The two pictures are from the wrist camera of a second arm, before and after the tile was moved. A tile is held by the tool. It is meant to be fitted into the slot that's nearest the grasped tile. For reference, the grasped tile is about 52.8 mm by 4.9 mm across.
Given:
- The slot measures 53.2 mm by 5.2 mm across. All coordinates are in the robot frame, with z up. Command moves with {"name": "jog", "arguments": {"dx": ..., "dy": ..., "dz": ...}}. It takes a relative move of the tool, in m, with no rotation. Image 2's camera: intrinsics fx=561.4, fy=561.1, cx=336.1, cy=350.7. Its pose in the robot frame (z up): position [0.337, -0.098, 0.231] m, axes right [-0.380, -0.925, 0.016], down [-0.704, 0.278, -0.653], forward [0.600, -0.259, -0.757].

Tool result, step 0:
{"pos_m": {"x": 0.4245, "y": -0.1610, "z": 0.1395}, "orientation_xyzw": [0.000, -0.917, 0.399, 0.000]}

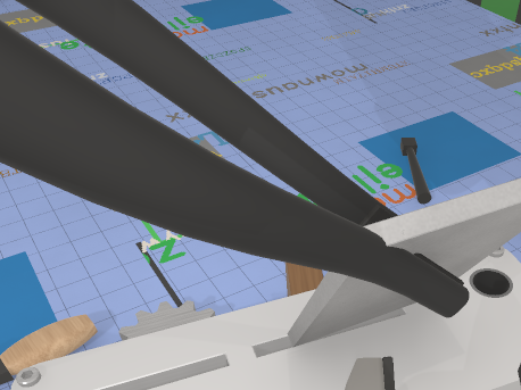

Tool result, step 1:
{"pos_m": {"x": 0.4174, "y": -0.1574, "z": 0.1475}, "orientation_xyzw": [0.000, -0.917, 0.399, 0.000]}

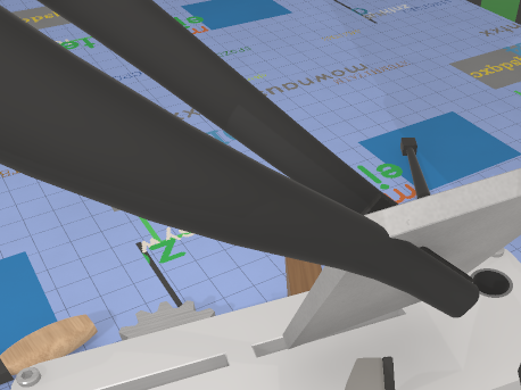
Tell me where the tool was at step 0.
{"x": 0.4245, "y": -0.1610, "z": 0.1395}

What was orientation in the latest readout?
[0.000, -0.917, 0.399, 0.000]
